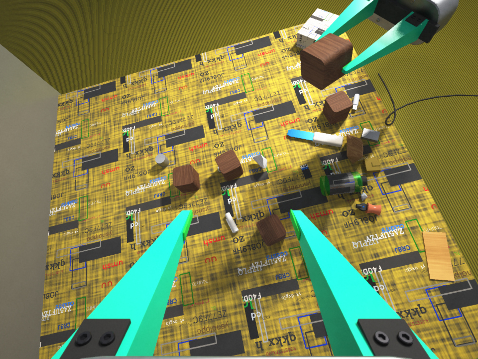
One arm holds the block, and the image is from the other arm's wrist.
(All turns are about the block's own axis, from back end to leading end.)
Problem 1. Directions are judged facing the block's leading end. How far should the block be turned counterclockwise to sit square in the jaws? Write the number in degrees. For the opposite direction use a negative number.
-13
